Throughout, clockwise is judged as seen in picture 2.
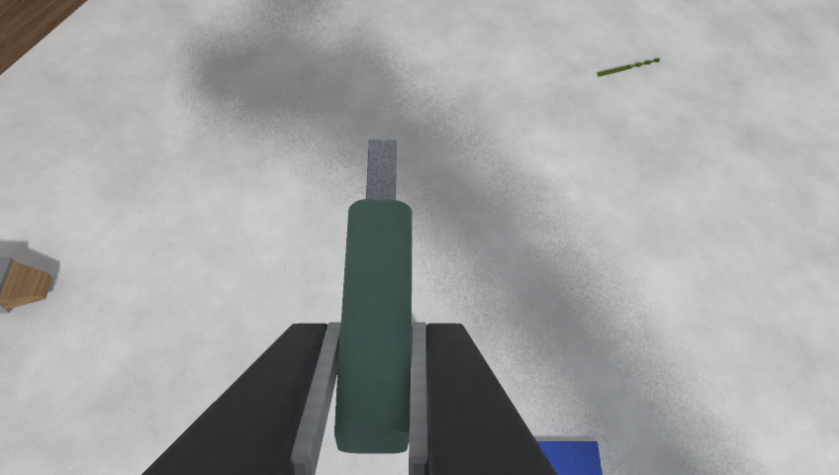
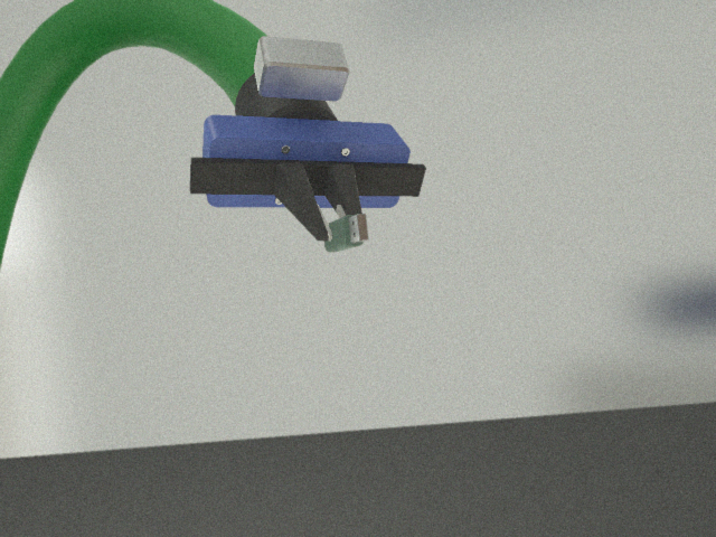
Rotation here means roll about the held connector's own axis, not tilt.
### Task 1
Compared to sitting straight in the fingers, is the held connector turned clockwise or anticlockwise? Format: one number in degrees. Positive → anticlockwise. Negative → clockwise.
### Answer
4
